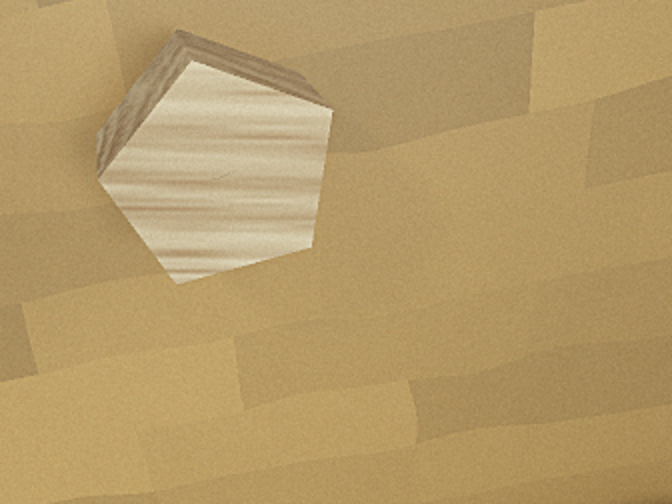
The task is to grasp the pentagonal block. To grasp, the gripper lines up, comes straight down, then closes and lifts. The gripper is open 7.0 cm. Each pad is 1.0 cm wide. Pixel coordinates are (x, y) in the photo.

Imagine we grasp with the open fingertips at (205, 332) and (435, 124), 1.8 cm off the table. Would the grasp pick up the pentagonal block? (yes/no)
no
